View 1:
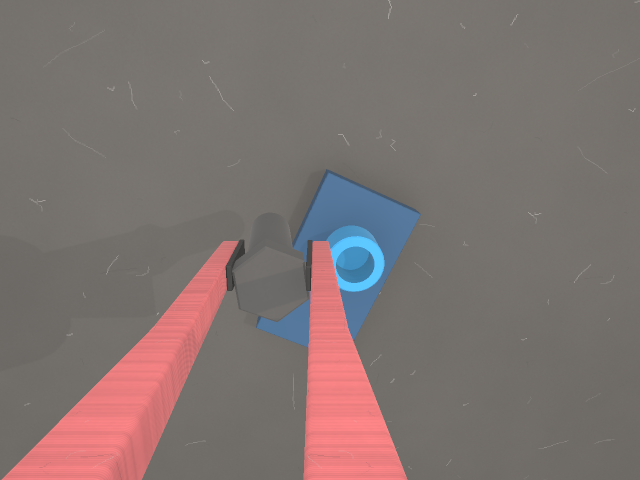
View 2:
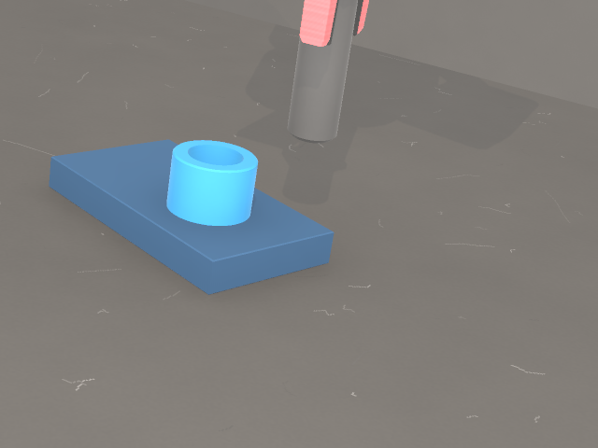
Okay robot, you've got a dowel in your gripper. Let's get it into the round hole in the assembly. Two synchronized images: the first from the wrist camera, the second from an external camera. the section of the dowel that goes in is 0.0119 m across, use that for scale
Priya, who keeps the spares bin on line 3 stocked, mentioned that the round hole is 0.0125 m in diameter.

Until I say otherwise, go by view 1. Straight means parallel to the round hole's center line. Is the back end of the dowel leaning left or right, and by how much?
Right, 3.0°
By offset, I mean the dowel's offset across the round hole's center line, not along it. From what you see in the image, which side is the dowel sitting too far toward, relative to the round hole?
The left
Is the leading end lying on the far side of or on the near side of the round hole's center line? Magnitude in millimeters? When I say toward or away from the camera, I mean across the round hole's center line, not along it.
Near side, 15.2 mm
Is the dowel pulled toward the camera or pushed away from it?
pulled
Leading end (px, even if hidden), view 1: (270, 230)
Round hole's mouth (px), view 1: (355, 264)
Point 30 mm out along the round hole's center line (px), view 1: (369, 305)
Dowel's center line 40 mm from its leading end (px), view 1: (271, 279)
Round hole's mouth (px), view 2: (215, 154)
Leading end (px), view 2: (311, 135)
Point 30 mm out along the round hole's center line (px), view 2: (233, 22)
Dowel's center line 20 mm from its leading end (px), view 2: (323, 55)
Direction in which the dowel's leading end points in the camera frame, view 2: [-0.13, 0.89, 0.44]
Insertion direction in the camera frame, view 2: [-0.15, 0.91, 0.39]
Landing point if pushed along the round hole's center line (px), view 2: (310, 139)
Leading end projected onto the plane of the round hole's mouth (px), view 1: (270, 229)
